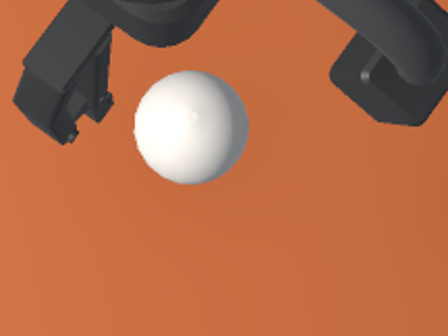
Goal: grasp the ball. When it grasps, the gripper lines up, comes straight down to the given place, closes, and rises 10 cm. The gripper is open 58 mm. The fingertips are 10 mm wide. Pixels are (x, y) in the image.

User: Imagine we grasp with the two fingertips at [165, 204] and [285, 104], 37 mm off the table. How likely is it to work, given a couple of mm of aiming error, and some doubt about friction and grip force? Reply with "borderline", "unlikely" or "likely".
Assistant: unlikely
